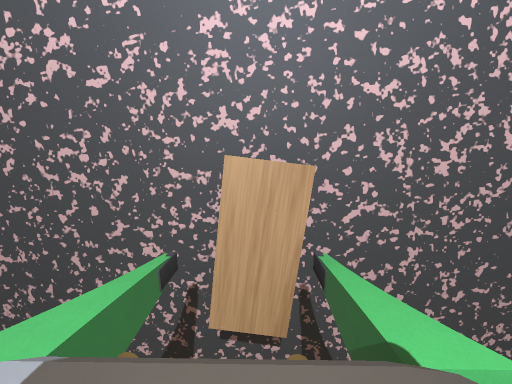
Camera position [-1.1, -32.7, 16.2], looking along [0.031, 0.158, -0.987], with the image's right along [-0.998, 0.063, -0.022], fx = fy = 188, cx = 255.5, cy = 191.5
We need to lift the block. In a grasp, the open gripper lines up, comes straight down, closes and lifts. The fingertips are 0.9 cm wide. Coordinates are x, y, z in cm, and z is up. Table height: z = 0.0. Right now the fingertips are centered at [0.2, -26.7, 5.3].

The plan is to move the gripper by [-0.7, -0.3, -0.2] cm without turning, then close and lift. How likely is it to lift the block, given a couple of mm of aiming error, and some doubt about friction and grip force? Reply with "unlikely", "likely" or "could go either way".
unlikely

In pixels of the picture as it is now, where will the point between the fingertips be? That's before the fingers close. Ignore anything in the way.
[255, 254]

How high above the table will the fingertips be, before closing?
5.1 cm

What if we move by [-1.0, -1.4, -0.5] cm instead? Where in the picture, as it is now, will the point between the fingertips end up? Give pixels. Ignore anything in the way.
[259, 235]

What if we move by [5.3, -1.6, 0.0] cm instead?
[158, 240]

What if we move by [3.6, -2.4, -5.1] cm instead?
[206, 207]
